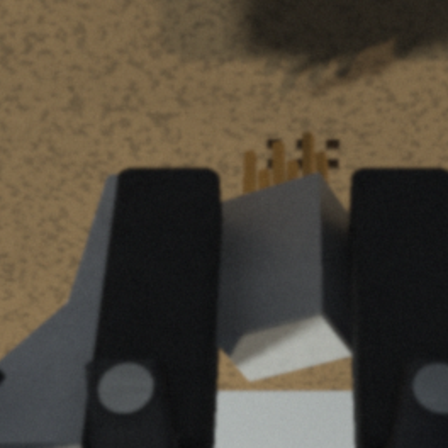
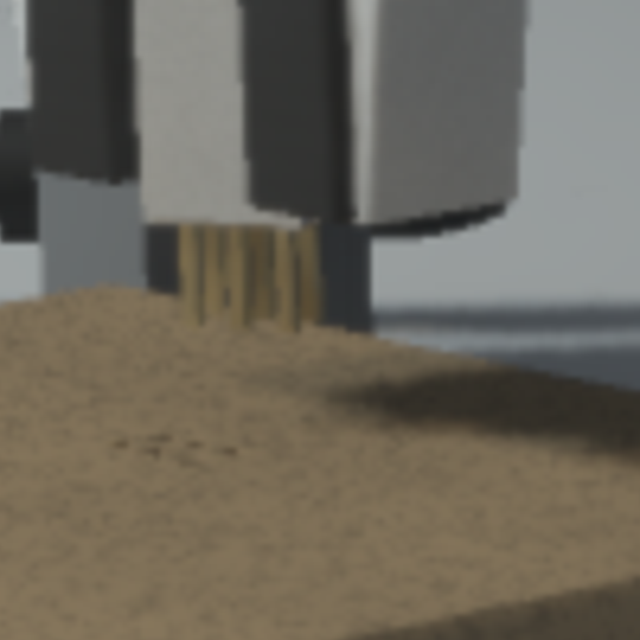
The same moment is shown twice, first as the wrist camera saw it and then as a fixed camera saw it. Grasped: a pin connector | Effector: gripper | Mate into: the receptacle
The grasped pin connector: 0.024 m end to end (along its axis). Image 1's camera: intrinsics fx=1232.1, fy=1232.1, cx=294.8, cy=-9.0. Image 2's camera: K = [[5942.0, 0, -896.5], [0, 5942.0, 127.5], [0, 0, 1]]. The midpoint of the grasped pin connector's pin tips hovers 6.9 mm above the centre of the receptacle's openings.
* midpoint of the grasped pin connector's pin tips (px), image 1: (286, 153)
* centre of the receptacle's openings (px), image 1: (303, 154)
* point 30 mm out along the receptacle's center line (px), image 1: (305, 382)
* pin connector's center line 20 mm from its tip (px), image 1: (284, 309)
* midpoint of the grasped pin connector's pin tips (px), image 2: (253, 324)
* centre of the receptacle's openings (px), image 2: (179, 448)
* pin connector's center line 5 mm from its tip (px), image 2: (250, 251)
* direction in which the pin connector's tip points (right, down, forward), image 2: [0.07, 0.99, 0.15]
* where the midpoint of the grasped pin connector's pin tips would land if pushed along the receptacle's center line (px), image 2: (257, 425)
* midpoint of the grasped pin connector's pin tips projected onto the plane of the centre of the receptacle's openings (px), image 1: (286, 107)
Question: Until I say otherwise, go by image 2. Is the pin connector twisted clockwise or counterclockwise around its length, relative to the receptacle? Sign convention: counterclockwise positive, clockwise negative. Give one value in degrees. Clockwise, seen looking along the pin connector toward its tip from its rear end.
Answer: 25.2
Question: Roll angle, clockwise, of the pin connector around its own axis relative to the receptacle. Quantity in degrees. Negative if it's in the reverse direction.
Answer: -25.2
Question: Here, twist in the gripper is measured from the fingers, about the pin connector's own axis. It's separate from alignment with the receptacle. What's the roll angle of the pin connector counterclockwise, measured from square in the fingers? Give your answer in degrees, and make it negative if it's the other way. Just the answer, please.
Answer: 25.2
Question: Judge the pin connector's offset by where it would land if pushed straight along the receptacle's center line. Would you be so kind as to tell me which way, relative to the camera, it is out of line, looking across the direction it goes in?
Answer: Away from the camera
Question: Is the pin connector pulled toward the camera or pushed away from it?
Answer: pushed
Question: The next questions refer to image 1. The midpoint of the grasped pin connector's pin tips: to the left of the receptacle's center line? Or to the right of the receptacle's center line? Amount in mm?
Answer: left, 2 mm
